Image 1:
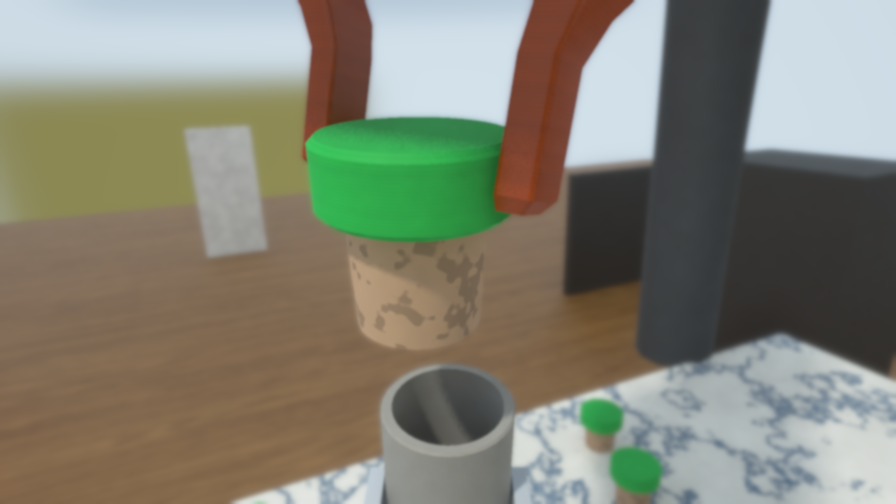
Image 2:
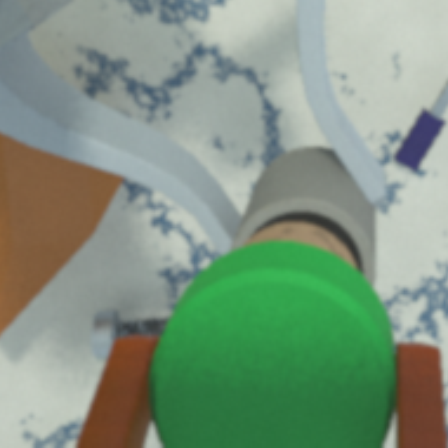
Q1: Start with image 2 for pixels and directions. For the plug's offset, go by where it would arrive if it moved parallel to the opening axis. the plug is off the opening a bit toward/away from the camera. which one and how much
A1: toward, 7 mm

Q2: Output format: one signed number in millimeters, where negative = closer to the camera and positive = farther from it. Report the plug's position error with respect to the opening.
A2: -7

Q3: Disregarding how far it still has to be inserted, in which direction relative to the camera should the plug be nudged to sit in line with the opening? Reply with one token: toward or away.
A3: away
